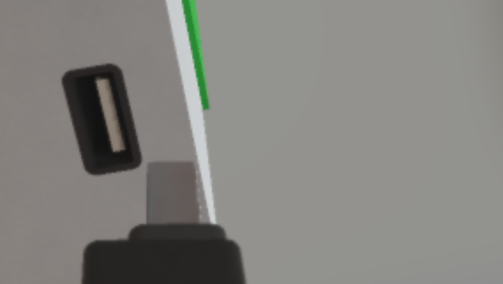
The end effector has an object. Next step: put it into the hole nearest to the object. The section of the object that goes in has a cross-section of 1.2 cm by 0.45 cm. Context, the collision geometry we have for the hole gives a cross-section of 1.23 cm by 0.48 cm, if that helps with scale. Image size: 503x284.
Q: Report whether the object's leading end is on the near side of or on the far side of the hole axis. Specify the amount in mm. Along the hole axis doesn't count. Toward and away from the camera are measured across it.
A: Near side, 2 mm
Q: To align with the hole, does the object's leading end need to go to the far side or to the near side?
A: Far side
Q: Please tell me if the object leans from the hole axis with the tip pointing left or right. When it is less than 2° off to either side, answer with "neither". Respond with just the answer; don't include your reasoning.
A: neither
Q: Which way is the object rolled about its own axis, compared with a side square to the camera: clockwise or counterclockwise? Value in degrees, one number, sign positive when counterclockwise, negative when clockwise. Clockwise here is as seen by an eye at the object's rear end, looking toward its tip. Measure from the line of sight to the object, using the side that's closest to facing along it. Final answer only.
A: -4
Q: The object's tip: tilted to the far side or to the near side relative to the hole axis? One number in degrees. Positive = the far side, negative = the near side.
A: 1
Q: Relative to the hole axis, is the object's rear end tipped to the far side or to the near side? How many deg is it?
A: Near side, 1°
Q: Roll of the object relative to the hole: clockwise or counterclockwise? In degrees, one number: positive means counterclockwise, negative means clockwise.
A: -11
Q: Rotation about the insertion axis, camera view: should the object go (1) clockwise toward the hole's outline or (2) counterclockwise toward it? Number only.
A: 2
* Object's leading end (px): (170,212)
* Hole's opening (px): (102,120)
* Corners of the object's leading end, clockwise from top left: (146,160), (195,160), (192,262), (146,263)
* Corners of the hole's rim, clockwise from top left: (69,78), (112,70), (134,162), (93,168)
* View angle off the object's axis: 37°
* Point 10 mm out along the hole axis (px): (101,172)
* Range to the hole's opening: 12.3 cm
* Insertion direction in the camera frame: [-0.03, -0.47, 0.88]
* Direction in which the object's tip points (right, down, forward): [-0.03, -0.46, 0.89]
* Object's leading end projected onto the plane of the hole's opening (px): (163,102)
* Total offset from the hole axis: 7 mm
